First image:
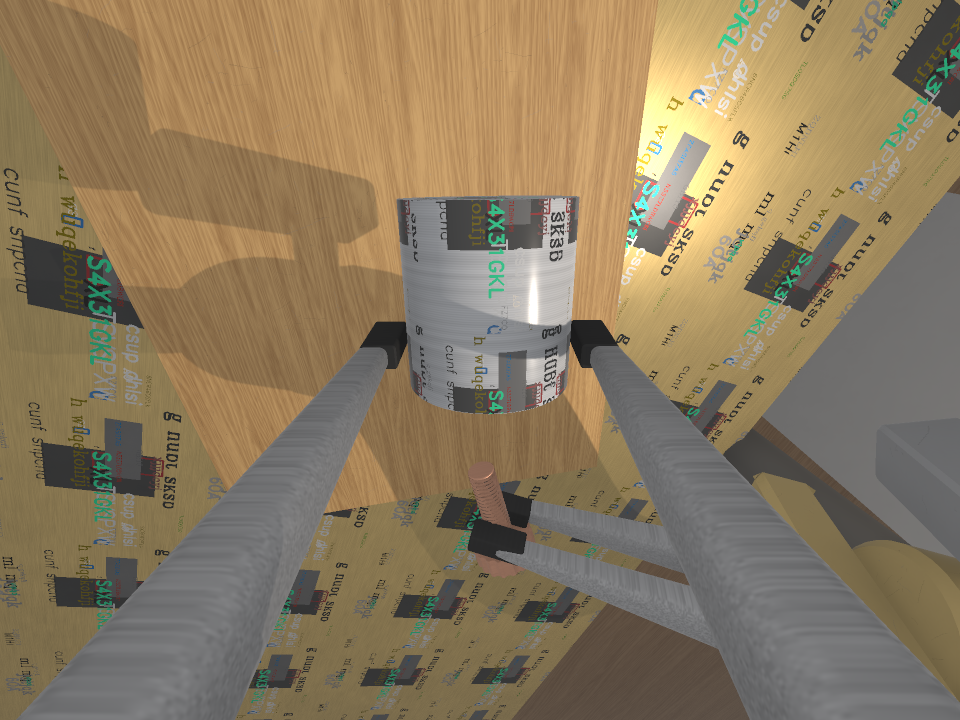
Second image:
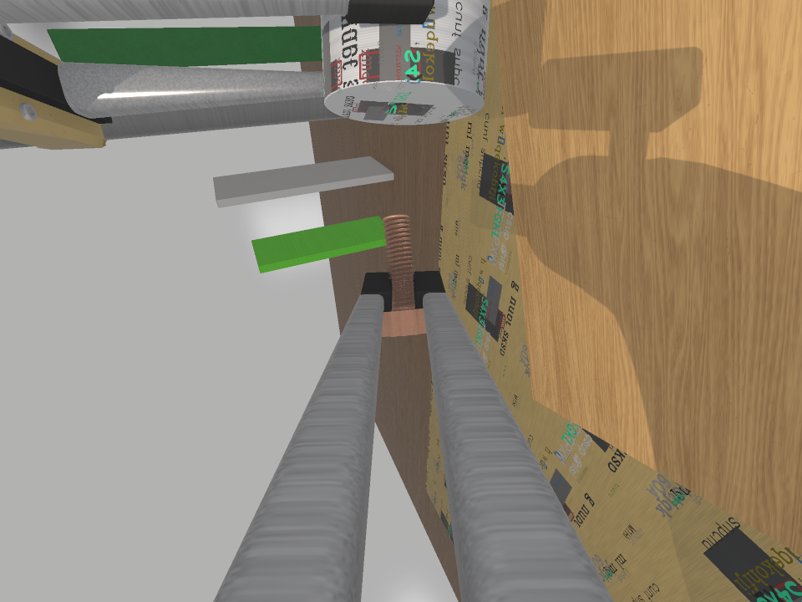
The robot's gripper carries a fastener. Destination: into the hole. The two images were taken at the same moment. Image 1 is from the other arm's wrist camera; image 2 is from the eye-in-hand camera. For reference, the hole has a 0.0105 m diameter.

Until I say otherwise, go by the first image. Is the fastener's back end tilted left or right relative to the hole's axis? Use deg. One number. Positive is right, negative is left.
+13.6

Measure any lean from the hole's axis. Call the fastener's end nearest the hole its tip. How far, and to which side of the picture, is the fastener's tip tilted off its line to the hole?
13.6° to the left

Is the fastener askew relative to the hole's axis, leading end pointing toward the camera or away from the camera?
Toward

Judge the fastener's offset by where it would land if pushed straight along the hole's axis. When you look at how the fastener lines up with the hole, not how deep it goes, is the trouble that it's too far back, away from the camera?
No

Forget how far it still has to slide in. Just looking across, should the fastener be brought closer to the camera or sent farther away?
farther away
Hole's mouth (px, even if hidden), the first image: (484, 377)
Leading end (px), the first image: (480, 469)
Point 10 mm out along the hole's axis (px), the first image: (484, 404)
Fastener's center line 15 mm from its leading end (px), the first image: (490, 501)
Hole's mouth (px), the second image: (403, 108)
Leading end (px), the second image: (395, 217)
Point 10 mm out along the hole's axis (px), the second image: (403, 141)
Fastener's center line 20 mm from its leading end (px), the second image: (401, 273)
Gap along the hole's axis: 34.9 mm
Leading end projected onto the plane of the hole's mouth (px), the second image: (396, 109)
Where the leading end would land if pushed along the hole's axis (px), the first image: (479, 379)
